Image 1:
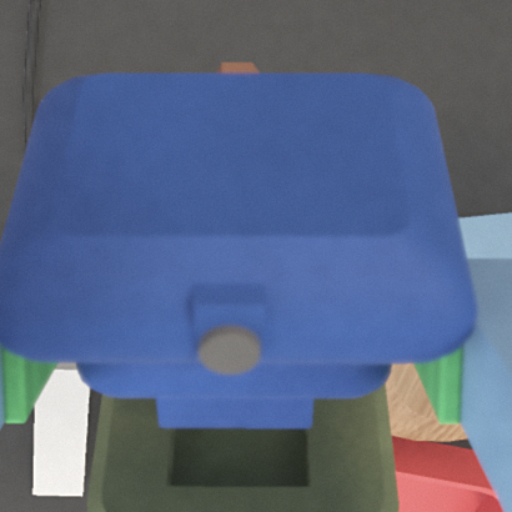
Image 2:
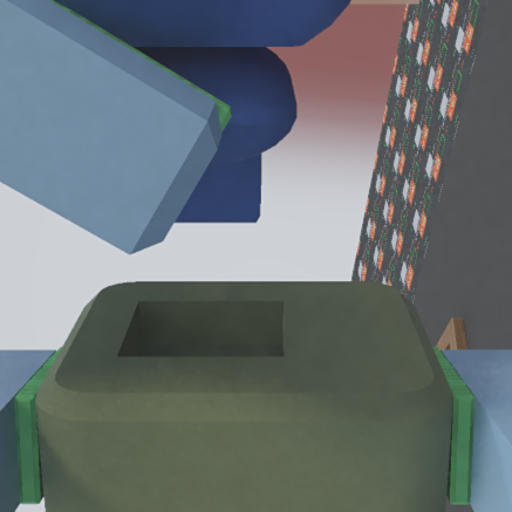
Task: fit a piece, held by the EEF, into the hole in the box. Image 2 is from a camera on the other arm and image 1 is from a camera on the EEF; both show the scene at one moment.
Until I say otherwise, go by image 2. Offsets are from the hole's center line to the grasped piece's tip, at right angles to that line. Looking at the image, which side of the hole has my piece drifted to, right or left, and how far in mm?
Left, 2.4 mm
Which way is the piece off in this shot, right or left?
It's off to the left.
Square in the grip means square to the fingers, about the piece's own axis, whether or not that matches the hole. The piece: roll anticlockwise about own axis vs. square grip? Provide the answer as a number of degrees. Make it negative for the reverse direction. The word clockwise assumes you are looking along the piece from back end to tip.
0
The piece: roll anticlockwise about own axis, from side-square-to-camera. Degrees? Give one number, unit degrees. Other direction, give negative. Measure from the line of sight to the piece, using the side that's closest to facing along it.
-5
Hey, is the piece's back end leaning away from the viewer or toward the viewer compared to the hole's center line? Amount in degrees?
0 degrees
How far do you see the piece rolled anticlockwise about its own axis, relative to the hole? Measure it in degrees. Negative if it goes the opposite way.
0
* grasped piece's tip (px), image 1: (236, 370)
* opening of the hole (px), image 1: (239, 426)
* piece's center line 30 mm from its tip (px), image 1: (233, 194)
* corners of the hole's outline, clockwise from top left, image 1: (175, 372), (305, 372), (310, 487), (166, 486)
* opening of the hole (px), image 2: (206, 326)
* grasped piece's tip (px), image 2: (183, 204)
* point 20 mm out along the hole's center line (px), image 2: (202, 164)
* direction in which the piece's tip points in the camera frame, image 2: [0.00, 0.95, 0.32]
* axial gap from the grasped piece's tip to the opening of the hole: 1.53 cm
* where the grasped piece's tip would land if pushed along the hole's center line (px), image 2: (186, 326)
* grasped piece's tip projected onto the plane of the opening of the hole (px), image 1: (238, 441)
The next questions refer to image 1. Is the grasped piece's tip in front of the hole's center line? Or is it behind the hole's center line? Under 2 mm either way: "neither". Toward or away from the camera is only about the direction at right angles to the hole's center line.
in front
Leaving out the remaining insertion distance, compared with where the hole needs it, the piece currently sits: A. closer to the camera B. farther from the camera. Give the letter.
A
